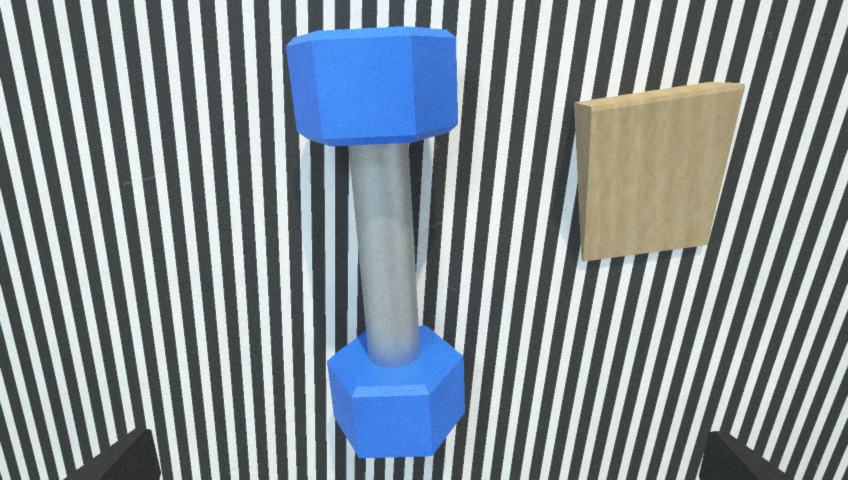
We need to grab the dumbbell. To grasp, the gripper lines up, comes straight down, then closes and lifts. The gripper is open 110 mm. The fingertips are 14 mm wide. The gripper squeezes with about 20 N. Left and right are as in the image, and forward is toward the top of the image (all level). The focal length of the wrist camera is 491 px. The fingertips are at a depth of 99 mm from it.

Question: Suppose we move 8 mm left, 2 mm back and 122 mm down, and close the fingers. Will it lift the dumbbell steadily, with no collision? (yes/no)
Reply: yes
